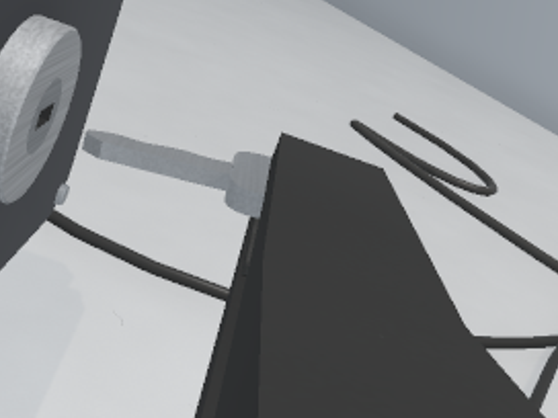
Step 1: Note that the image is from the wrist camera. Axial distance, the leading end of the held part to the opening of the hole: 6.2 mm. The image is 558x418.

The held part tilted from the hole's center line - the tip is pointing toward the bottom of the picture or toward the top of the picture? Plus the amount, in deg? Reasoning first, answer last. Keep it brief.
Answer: Tip at (85, 139)
20 mm back along its center line: (214, 172)
If it were straight, that would be at (211, 183)
The difference has a component of 11.5 px toward the top of the picture
At about 6.6 px/mm, that's 11.5 / 6.6 = 1.7 mm
Its back end leans asin(1.7 / 20) = 5° that way, so its tip points toward the bottom of the picture
Answer: down, 5 degrees
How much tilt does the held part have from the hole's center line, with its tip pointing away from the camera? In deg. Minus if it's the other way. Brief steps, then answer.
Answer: If it were straight, the held part would be seen about 80° from end-on
It's seen about 81° from end-on
Its back end leans 81 - 80 = 1° further from the camera, so its tip points nearer to the camera
Answer: -1
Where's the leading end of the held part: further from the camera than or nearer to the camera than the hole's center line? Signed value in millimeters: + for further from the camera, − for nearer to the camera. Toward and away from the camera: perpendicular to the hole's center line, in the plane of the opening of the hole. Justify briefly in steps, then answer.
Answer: Tip at (85, 139), hole at (44, 116)
Gap along the axis ≈ 6.2 mm
Pushed straight in, it lands at (45, 125)
Its miss has a component of 4.1 px further from the camera
Scale that way ≈ 1.62 px/mm
Offset = 4.1 / 1.62 = 2.5 mm
Answer: +2.5
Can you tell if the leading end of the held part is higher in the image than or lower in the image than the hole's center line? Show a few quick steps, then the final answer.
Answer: Tip at (85, 139), hole at (44, 116)
Gap along the axis ≈ 6.2 mm
Pushed straight in, it lands at (45, 125)
Its miss has a component of 8.6 px toward the bottom of the picture
Scale that way ≈ 6.79 px/mm
Offset = 8.6 / 6.79 = 1.3 mm
Answer: lower
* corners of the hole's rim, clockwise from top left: (40, 111), (54, 101), (49, 120), (34, 131)
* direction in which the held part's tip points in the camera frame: [-0.96, -0.26, -0.09]
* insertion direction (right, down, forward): [-0.94, -0.34, -0.06]
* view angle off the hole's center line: 77 degrees
